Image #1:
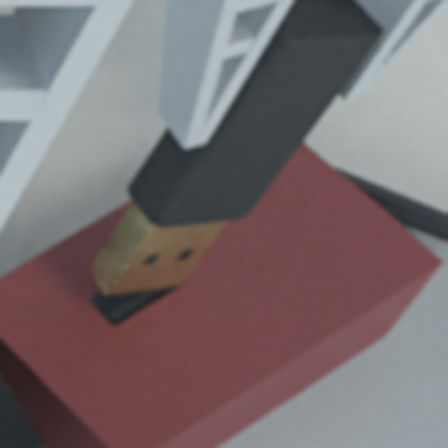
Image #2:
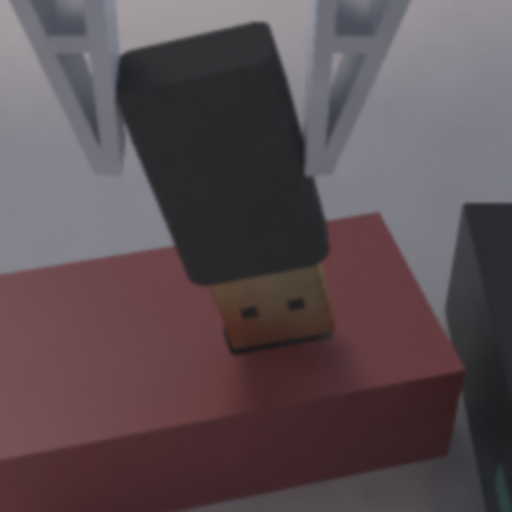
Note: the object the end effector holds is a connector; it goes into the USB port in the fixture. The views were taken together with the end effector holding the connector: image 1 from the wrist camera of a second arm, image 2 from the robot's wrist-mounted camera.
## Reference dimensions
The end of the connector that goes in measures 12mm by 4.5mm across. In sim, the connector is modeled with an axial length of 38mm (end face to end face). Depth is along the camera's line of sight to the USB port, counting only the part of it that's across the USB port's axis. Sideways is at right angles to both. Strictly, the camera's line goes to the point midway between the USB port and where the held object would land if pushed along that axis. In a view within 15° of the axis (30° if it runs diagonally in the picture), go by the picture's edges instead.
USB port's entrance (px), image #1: (136, 291)
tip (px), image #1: (133, 278)
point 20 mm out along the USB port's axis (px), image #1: (196, 179)
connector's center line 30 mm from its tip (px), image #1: (274, 78)
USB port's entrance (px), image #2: (278, 331)
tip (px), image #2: (283, 326)
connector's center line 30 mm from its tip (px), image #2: (214, 125)
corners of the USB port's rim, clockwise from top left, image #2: (221, 326), (322, 308), (335, 337), (231, 356)
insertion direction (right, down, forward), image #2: [0.01, 0.73, 0.69]
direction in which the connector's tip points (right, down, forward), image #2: [0.25, 0.67, 0.70]
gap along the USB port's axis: 1.7 mm
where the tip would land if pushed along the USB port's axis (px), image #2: (283, 337)
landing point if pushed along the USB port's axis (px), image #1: (129, 286)
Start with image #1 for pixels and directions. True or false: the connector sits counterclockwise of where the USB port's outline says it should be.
False.
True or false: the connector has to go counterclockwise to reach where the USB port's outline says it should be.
True.
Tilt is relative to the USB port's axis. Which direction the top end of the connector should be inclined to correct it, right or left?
It should be inclined to the left.
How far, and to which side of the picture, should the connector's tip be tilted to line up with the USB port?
6° to the right
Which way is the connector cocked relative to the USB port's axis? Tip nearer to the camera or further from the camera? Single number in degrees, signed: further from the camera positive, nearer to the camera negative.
-13
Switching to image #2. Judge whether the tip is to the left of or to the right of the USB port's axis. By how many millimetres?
right, 0.6 mm
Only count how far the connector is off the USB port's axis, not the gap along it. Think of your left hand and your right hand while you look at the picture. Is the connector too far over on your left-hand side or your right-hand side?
It's too far over on the right-hand side.
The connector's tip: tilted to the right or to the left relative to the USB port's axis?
right
